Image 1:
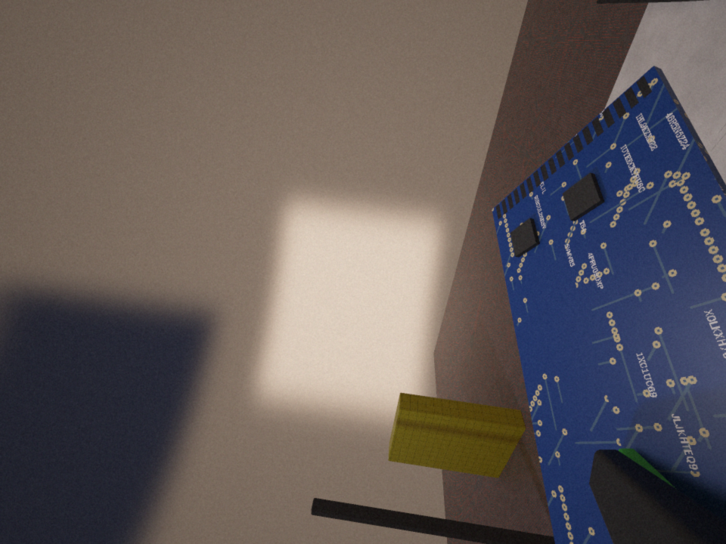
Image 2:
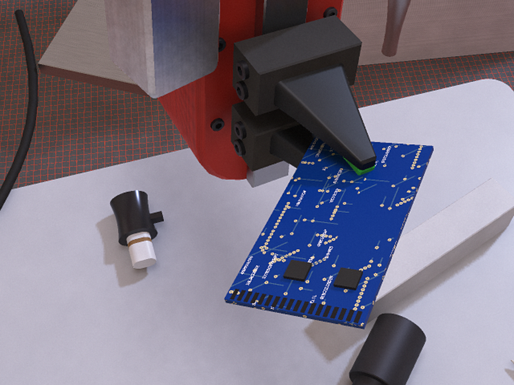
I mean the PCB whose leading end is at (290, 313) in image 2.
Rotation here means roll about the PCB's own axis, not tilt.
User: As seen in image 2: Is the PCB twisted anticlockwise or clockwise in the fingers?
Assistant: anticlockwise
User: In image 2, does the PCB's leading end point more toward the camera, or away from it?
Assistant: toward
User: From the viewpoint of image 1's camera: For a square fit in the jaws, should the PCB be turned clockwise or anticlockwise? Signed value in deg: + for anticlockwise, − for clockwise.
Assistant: 18
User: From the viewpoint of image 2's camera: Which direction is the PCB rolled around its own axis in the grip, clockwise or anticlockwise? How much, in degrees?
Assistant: anticlockwise, 18 degrees
